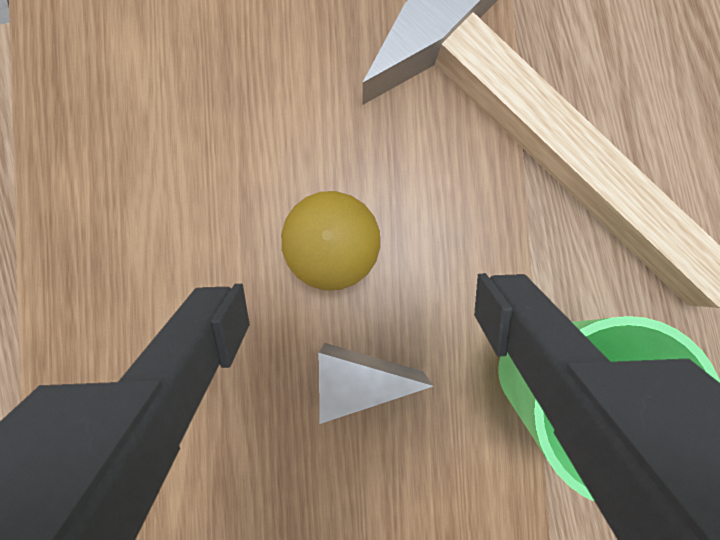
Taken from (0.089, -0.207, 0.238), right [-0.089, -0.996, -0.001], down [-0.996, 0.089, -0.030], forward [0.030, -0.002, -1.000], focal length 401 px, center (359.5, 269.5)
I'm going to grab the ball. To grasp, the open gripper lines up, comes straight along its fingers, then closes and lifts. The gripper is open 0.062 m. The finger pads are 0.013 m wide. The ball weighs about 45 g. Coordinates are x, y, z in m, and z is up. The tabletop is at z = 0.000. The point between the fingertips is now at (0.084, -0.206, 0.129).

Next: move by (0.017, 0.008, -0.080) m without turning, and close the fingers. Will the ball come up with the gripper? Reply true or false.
false

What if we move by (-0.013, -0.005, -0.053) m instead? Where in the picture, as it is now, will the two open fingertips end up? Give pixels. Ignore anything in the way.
(300, 327) and (454, 321)

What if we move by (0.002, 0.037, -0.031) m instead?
(165, 302) and (343, 295)
